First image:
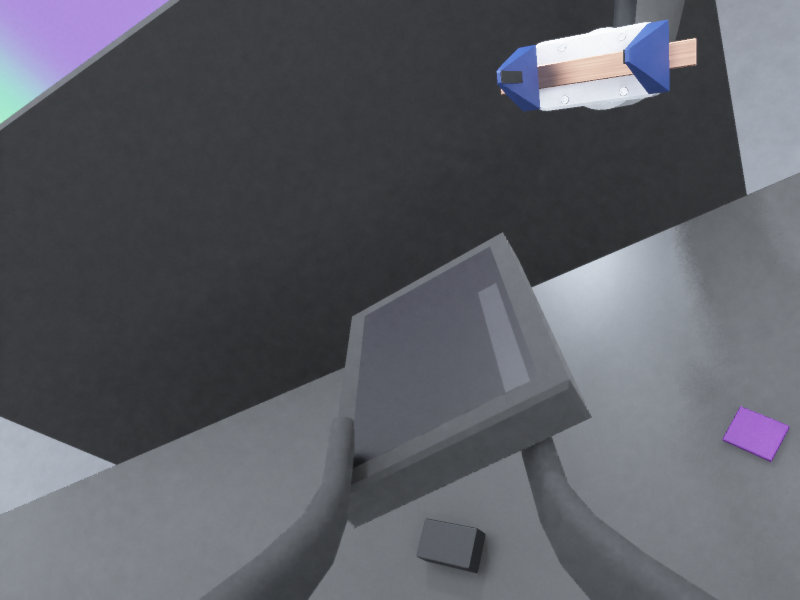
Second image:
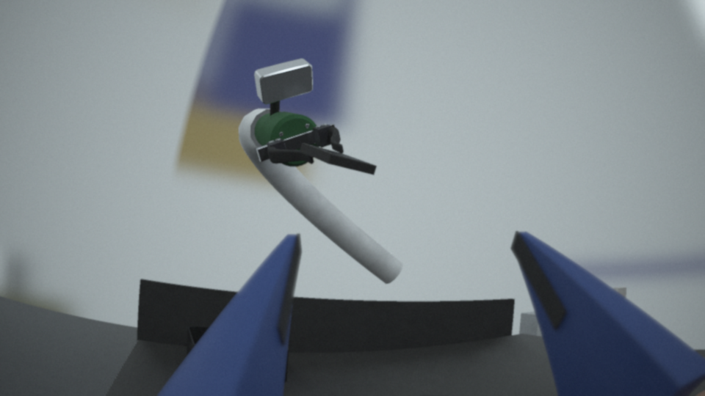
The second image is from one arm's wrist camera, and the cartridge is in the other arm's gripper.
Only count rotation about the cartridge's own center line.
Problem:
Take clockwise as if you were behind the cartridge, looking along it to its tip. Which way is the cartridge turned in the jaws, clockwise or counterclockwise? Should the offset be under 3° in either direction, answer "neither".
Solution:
Counterclockwise
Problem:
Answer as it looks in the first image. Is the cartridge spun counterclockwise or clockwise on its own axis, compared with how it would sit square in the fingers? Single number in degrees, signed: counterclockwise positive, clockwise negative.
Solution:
32
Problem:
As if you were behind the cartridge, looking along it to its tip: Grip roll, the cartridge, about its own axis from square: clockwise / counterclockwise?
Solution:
Counterclockwise
